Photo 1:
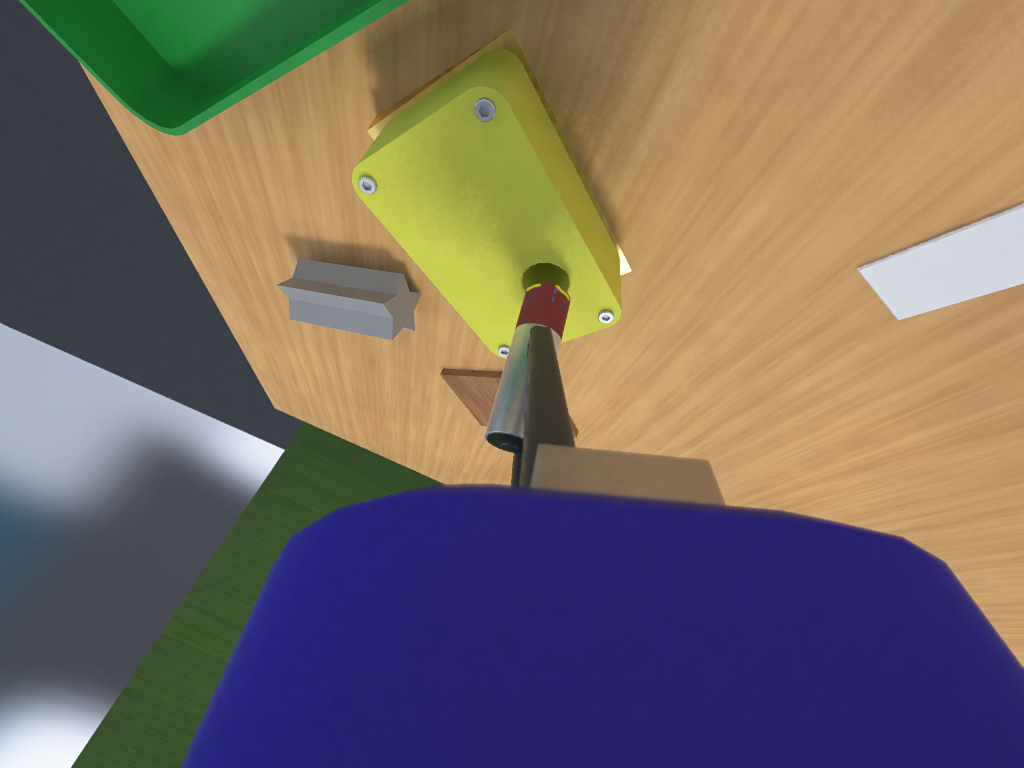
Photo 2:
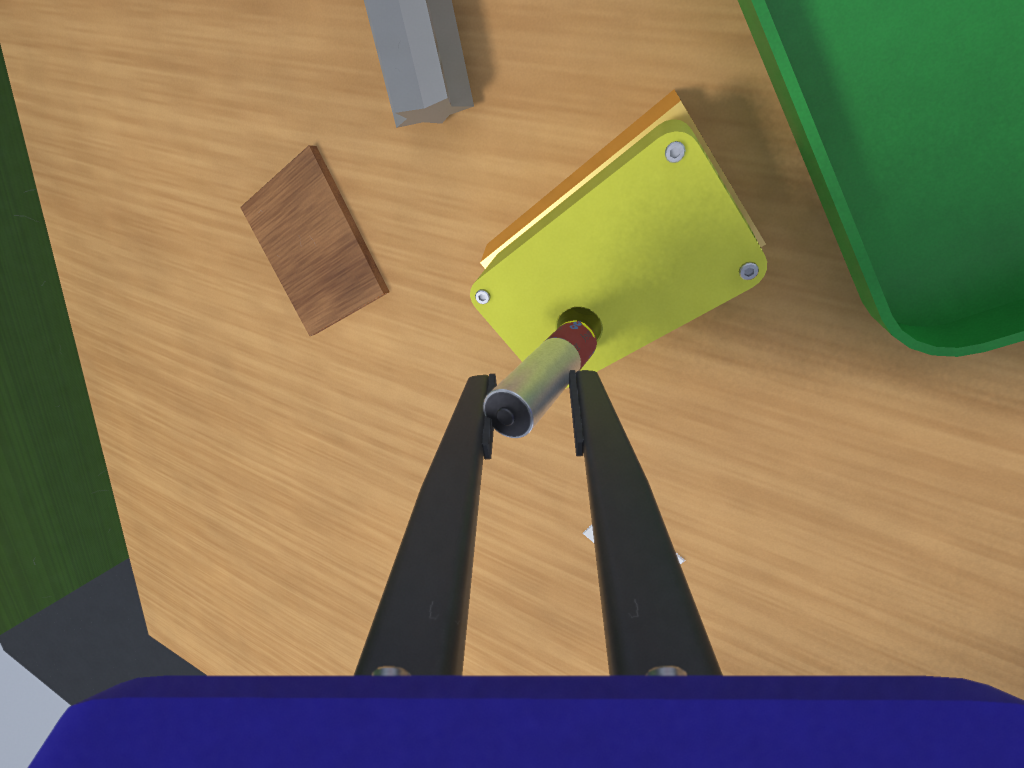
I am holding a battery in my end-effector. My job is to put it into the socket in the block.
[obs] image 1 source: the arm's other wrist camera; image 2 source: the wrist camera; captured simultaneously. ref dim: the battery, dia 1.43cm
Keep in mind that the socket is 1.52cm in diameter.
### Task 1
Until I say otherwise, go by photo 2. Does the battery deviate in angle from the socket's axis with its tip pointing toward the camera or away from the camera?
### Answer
away
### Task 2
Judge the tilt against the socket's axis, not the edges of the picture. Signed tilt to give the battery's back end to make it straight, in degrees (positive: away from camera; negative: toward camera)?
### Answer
+2°
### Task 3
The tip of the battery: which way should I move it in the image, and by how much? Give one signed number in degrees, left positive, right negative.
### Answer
14°
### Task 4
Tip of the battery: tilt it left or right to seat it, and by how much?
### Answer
Left by 14°
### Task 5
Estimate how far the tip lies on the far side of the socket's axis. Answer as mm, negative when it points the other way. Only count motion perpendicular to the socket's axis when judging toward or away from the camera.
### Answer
1.3
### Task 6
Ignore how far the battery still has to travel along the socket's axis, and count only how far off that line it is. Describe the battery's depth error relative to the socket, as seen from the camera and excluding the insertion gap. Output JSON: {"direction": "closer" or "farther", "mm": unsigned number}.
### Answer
{"direction": "farther", "mm": 1.3}
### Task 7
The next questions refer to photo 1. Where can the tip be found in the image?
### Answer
(548, 296)
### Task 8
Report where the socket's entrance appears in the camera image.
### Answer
(545, 283)
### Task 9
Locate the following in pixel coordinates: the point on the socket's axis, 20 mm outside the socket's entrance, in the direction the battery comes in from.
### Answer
(539, 326)
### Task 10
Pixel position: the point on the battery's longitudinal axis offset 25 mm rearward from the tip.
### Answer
(530, 364)
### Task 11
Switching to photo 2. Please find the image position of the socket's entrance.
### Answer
(578, 328)
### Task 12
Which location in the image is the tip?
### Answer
(576, 340)
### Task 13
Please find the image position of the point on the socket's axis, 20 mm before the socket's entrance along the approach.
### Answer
(570, 358)
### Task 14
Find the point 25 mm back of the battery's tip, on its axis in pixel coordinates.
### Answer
(546, 372)
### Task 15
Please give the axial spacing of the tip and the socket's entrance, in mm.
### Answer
6.2
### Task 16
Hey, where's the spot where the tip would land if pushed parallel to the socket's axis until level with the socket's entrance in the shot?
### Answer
(578, 331)
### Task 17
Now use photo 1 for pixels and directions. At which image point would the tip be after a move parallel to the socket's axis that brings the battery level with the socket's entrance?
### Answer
(549, 284)
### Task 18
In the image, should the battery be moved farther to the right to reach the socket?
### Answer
No
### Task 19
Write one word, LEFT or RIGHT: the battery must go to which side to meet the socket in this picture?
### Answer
LEFT
